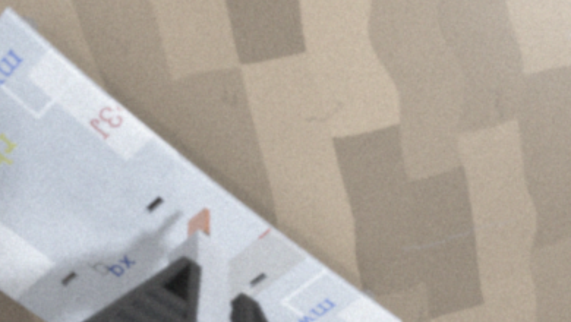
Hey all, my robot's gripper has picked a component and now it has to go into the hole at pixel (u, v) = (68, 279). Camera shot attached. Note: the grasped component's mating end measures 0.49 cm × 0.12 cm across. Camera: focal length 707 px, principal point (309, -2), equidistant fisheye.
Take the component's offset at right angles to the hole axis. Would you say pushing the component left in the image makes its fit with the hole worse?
No
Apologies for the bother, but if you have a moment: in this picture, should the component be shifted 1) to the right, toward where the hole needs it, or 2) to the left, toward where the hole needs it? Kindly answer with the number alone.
2
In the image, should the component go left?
Yes
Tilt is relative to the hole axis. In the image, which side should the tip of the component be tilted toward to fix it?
Right
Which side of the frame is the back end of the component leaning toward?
Right
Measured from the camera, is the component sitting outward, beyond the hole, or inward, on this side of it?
Inward
